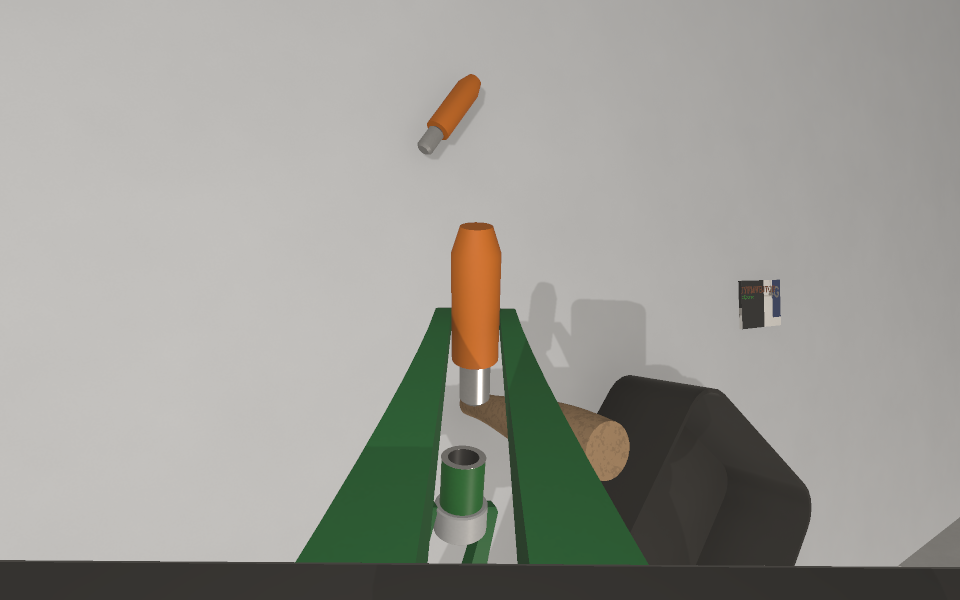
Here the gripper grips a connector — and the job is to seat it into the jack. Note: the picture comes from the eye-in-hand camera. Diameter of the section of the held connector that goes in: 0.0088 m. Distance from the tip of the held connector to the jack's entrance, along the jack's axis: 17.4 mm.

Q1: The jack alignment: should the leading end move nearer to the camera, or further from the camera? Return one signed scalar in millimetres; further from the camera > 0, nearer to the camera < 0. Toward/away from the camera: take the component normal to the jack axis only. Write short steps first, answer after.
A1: Leading end at (474, 400), jack at (463, 457)
Gap along the axis ≈ 17.4 mm
Pushed straight in, it lands at (471, 454)
Its miss has a component of 3.1 px further from the camera
Scale that way ≈ 1.74 px/mm
Offset = 3.1 / 1.74 = 1.8 mm
=> -1.8

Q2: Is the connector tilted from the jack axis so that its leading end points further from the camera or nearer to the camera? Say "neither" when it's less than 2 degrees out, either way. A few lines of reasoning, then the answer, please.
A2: If it were straight, the connector would be seen about 66° from end-on
It's seen about 57° from end-on
Its back end leans 66 - 57 = 9° nearer to the camera, so its leading end points further from the camera
=> further

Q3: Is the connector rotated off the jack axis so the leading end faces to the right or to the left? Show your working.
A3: Leading end at (474, 400)
50 mm back along its center line: (476, 233)
If it were straight, that would be at (484, 228)
The difference has a component of 7.6 px to the left
At about 3.8 px/mm, that's 7.6 / 3.8 = 2.0 mm
Its back end leans asin(2.0 / 50) = 2° that way, so its leading end points to the right
=> right
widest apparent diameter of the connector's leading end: 21 px
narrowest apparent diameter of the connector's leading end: 12 px
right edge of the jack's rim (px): (479, 457)
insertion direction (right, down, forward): [-0.06, 0.98, 0.21]
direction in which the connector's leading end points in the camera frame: [-0.01, 0.93, 0.38]
